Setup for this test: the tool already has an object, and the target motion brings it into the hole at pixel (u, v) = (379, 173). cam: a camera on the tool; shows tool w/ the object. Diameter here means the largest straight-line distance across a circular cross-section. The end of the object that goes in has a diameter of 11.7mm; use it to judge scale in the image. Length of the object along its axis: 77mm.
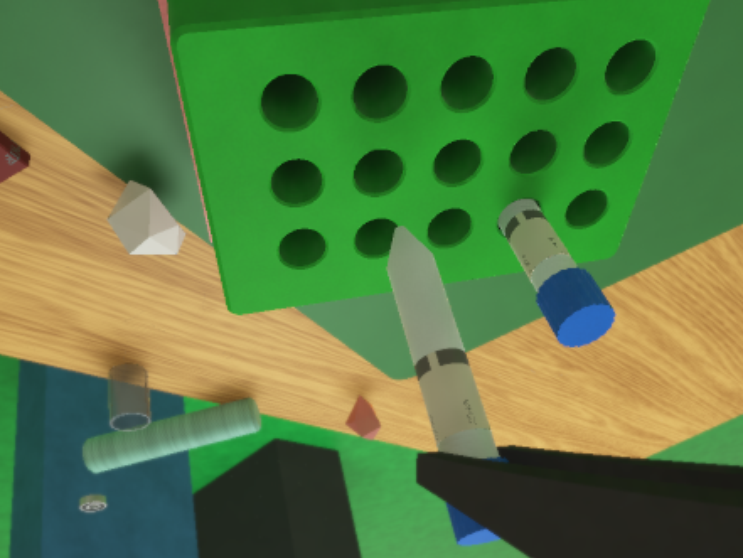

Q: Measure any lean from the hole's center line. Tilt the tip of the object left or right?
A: Left
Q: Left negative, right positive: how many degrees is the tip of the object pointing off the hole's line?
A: 5°
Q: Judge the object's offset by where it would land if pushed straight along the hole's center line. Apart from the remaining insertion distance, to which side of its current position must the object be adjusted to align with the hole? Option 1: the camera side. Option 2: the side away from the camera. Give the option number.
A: 1
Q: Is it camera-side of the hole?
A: No.
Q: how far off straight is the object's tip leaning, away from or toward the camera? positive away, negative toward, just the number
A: -12°
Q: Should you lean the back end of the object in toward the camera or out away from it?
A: toward
